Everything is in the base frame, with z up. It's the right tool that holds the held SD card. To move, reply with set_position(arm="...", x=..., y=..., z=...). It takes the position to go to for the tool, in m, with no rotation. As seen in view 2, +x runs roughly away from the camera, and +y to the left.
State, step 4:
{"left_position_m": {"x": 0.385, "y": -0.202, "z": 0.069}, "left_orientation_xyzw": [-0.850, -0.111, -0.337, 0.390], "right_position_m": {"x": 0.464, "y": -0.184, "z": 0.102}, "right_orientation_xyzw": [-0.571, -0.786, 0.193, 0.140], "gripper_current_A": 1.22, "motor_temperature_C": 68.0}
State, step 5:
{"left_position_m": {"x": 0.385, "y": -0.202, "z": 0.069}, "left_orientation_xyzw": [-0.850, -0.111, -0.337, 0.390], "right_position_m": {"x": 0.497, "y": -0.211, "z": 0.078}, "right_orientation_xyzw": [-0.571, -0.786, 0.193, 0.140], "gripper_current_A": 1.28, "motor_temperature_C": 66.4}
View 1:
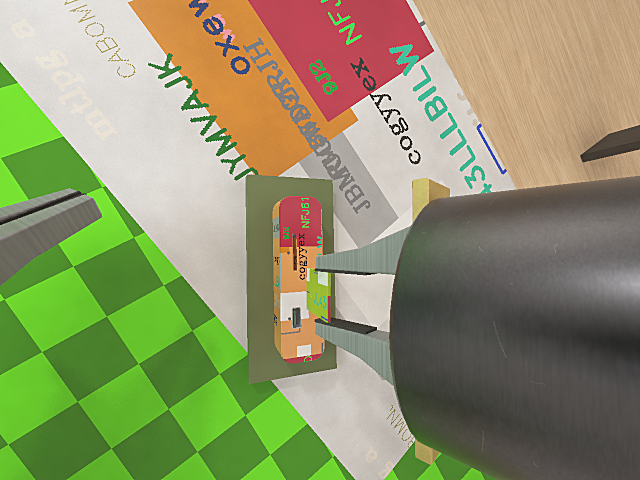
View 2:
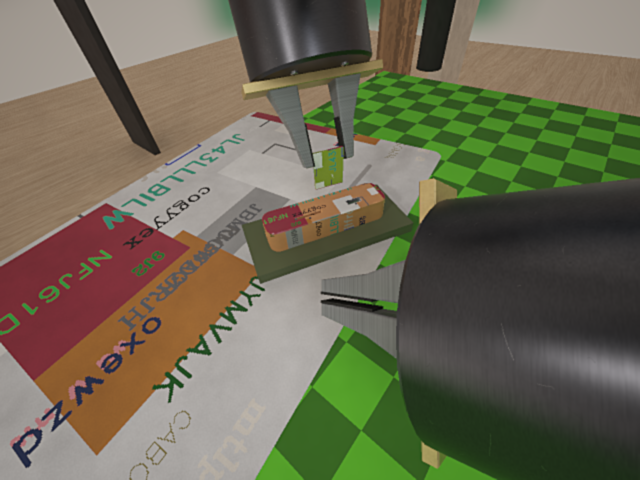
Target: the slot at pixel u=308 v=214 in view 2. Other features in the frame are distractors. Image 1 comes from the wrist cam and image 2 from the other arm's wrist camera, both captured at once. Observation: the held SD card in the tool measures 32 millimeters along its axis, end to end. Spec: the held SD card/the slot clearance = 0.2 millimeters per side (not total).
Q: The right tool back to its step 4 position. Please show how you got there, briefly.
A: Now at {"x": 0.497, "y": -0.211, "z": 0.078}
Move by {"x": -0.033, "y": 0.027, "z": 0.024}
x: 0.497 - 0.033 = 0.464
y: -0.211 + 0.027 = -0.184
z: 0.078 + 0.024 = 0.102
So: set_position(arm="right", x=0.464, y=-0.184, z=0.102)
